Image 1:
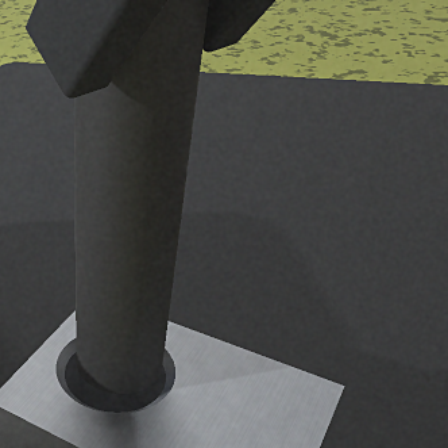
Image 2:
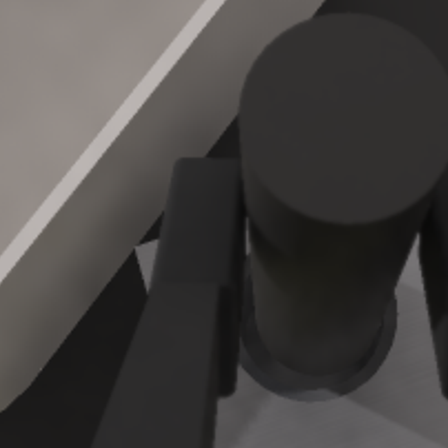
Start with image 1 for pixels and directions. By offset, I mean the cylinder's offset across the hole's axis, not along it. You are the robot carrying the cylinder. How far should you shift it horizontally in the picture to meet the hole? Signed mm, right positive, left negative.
-1 mm
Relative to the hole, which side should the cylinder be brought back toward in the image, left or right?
Left
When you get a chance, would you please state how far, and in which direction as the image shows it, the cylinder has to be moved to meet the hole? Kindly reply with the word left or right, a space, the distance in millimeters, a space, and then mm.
left 1 mm
